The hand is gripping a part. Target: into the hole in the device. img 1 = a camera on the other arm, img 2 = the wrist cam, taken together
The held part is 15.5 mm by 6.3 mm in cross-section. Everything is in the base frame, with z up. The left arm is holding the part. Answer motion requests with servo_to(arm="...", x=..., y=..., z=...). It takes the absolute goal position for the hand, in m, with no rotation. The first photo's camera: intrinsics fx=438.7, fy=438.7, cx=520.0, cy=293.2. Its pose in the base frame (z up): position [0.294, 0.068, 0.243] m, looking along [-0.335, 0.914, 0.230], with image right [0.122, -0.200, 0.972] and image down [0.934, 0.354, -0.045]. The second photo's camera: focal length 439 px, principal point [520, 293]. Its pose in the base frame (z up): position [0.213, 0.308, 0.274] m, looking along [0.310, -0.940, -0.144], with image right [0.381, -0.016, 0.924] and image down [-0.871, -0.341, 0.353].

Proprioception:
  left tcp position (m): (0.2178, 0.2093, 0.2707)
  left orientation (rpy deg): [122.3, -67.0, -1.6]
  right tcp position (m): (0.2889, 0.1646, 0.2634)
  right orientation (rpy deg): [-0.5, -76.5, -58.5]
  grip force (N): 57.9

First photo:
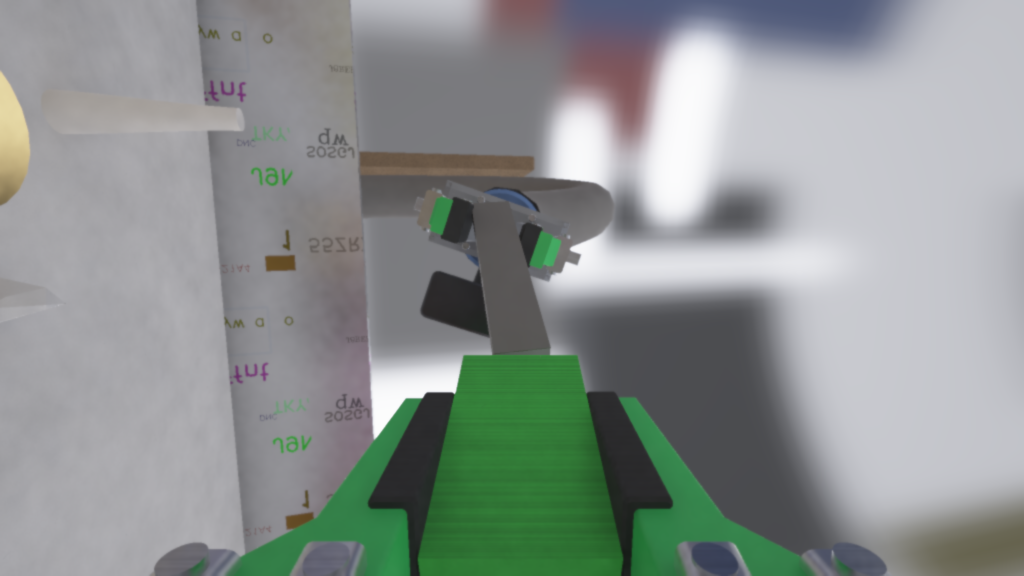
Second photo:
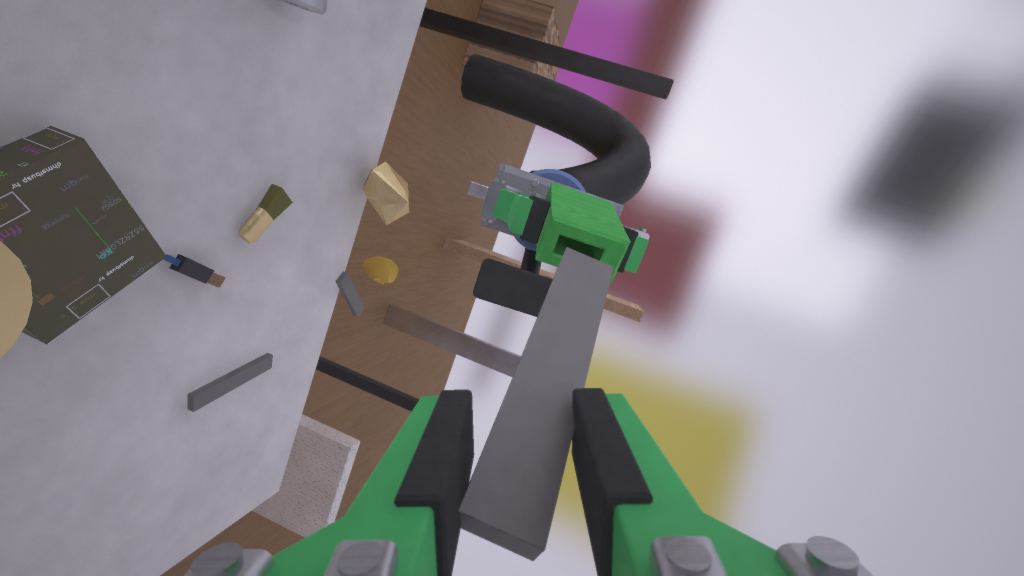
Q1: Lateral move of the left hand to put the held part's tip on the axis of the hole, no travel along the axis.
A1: servo_to(arm="left", x=0.2173, y=0.2094, z=0.2690)

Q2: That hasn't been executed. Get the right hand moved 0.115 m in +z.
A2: servo_to(arm="right", x=0.2889, y=0.1646, z=0.3784)
